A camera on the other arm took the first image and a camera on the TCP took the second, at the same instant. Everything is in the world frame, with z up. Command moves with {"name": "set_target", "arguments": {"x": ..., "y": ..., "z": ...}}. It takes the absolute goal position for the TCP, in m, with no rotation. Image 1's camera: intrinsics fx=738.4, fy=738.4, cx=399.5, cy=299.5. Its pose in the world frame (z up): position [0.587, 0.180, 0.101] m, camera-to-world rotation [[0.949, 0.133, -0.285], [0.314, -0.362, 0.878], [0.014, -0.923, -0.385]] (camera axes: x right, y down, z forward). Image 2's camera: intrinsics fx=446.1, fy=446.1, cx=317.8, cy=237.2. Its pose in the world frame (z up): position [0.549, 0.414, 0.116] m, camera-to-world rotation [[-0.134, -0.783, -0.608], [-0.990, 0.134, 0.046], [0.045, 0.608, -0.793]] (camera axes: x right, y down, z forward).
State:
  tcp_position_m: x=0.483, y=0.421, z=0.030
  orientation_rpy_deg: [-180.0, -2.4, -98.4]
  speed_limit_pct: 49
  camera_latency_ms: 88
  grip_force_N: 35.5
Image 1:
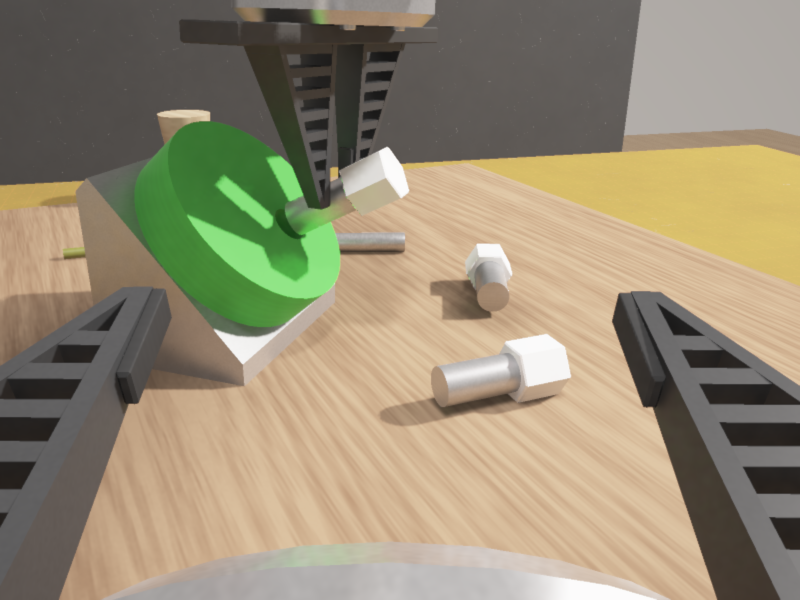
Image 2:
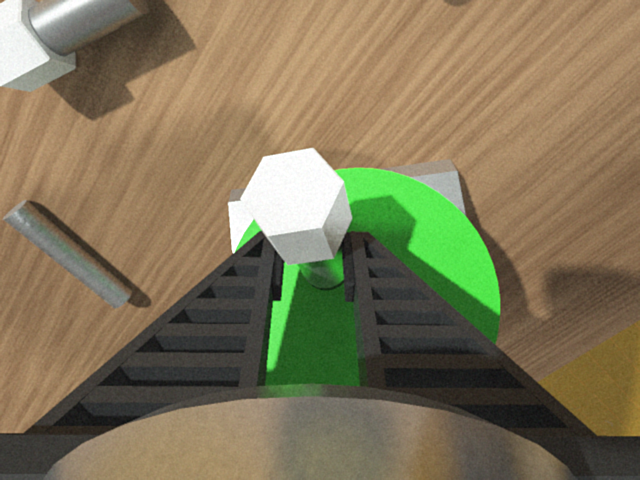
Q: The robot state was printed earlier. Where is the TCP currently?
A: x=0.483, y=0.421, z=0.030
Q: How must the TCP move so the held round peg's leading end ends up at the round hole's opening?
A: {"name": "set_target", "arguments": {"x": 0.480, "y": 0.421, "z": 0.028}}
